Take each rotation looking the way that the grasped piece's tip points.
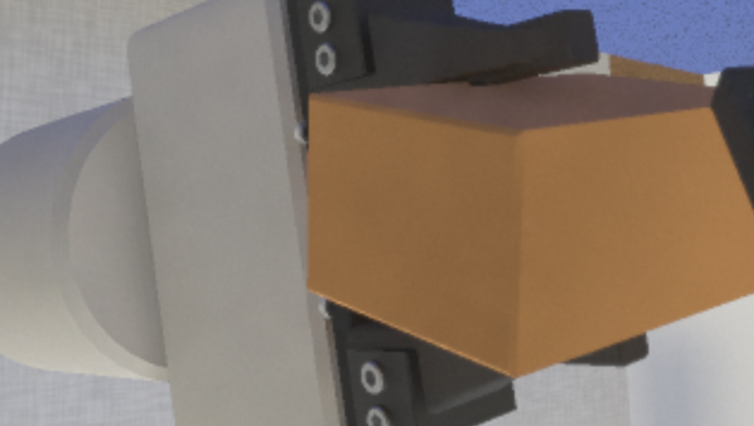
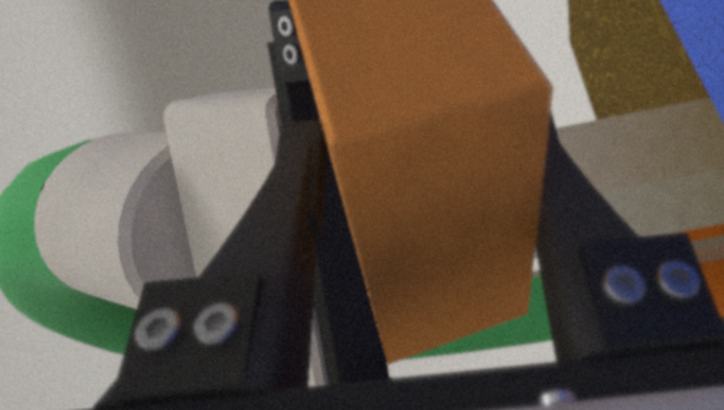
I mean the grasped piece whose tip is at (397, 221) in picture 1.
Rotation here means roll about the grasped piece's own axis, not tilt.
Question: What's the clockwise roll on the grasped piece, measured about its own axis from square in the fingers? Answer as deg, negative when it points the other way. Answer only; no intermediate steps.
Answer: -14.8
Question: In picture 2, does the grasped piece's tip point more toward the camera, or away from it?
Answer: Away
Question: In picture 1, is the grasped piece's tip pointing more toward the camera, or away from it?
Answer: Toward
